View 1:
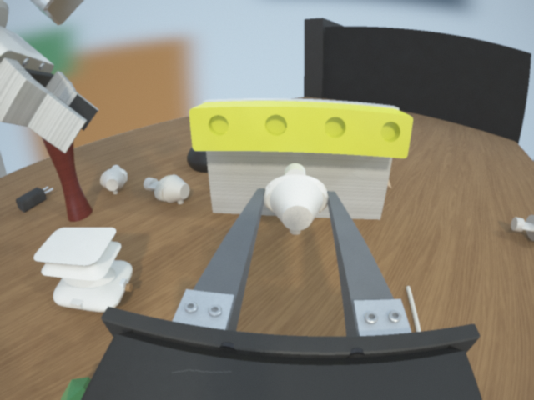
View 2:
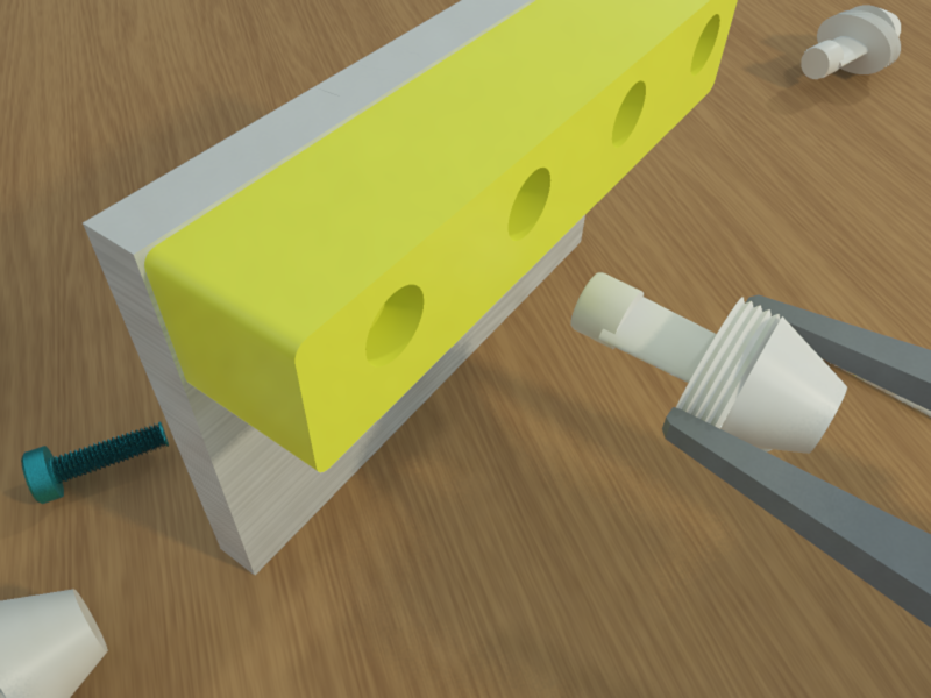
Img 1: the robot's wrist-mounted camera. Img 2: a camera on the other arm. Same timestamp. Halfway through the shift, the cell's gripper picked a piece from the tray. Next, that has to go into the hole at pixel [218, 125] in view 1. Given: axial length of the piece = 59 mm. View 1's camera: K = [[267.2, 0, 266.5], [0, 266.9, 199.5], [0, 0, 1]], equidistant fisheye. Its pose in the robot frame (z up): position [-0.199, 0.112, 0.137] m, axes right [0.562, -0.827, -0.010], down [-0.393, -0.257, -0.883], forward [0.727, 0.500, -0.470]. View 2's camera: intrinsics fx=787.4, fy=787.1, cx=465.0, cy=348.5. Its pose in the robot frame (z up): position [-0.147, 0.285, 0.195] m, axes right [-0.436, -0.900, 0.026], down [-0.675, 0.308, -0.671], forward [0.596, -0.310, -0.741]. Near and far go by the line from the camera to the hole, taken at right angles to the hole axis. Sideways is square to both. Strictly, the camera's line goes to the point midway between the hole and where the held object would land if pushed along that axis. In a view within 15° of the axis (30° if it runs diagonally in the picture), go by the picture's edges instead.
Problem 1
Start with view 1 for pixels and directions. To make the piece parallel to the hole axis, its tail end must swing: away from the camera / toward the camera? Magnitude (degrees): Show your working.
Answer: Leading end at (294, 172)
50 mm back along its center line: (296, 209)
If it were straight, that would be at (294, 206)
The difference has a component of 2.0 px away from the camera
At about 1.6 px/mm, that's 2.0 / 1.6 = 1.2 mm
Its tail end leans asin(1.2 / 50) = 1° that way, so its leading end points toward the camera
Answer: toward, 1°

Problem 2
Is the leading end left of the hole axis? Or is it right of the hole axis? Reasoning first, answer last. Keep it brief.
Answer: Leading end at (294, 172), hole at (218, 125)
Gap along the axis ≈ 10.0 mm
Pushed straight in, it lands at (294, 167)
Its miss has a component of 88.0 px right
Scale that way ≈ 1.34 px/mm
Offset = 88.0 / 1.34 = 65.7 mm
Answer: right

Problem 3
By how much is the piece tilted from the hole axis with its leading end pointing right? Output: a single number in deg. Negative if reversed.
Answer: -3

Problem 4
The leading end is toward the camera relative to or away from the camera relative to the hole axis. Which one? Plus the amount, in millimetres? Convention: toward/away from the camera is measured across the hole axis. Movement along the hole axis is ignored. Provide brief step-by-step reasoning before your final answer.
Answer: View 1: leading end at (294, 172), hole at (218, 125)
View 2: leading end at (586, 300), hole at (395, 326)
Let g be the gap along the axis, d the offset away from view 1's camera, and s the offset to the right in view 1
s ≈ 65.8 mm
In view 1 it looks -22.6 mm out along the axis: 0.34 g + 0.83 d - 0.45 s = -22.6
In view 2 it looks 36.4 mm out along the axis: 0.89 g + 0.22 d + 0.4 s = 36.4
Solving: g = 10.3 mm, d = 4.2 mm
Answer: away, 4.2 mm
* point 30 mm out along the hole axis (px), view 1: (205, 135)
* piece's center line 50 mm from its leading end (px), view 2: (787, 400)
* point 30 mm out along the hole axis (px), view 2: (543, 408)
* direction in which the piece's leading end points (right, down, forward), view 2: [-0.83, -0.46, 0.33]
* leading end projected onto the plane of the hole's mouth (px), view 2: (550, 282)

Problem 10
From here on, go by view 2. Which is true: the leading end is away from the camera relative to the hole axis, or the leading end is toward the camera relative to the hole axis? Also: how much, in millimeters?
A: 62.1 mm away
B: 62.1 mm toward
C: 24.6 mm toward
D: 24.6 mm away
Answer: A
